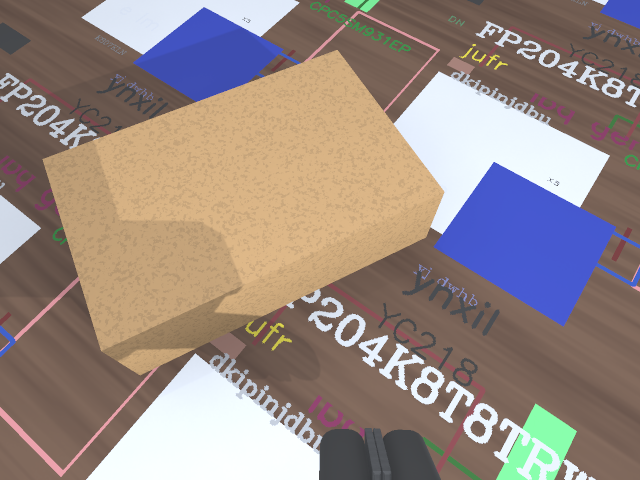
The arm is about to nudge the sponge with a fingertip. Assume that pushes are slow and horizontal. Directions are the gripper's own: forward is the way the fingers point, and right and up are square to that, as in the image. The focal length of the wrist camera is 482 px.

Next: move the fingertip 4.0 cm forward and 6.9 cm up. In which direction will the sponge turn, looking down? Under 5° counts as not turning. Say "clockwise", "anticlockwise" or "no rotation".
anticlockwise
